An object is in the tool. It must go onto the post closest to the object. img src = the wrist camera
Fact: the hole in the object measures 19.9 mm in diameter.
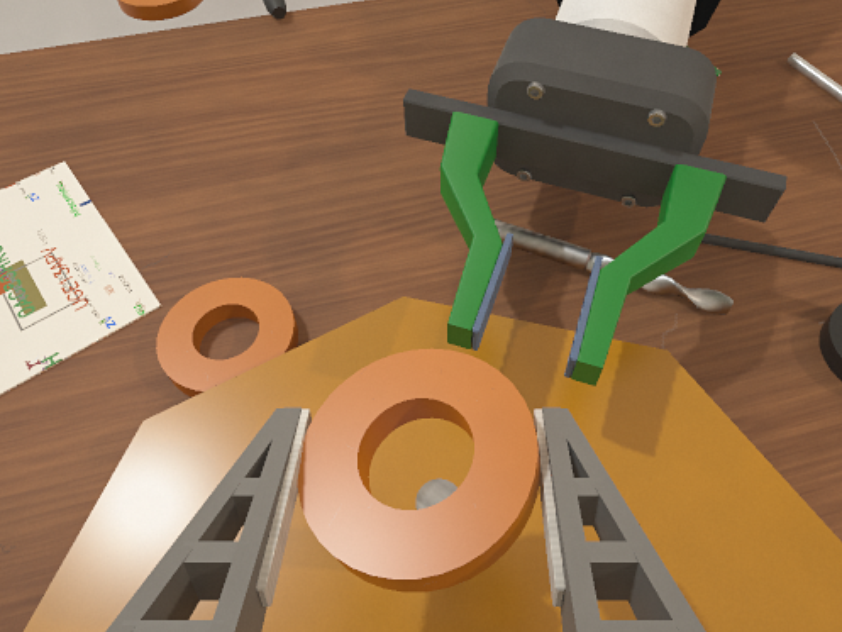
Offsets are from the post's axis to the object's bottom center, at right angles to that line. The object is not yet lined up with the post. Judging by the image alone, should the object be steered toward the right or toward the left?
Toward the right

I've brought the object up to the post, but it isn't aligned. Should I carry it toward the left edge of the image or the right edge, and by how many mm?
The right edge, 2 mm

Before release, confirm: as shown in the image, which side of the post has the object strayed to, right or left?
Left

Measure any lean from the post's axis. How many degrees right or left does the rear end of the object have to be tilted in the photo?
8.7° right.

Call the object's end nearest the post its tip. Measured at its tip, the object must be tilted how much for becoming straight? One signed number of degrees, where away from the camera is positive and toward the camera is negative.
+3.9°

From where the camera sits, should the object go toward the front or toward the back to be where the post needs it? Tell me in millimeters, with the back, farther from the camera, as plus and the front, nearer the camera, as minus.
-2 mm

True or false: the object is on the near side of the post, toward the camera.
False
